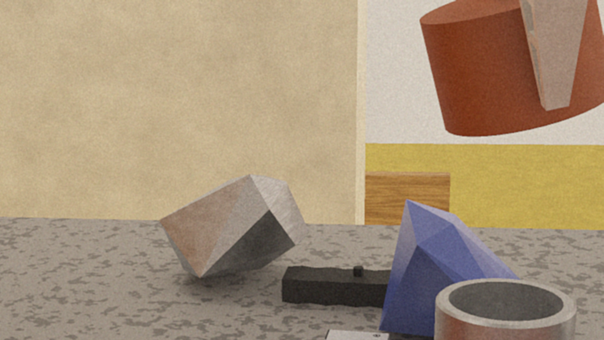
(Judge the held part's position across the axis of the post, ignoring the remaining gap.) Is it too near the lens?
No
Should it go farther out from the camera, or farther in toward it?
Farther in toward the camera, 2.6 mm.
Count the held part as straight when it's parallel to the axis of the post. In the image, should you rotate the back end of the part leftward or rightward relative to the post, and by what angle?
Rightward, 14°
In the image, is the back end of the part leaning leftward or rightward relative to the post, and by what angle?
Leftward, 14°
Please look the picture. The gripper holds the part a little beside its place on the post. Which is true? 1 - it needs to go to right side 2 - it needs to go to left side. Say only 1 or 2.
2
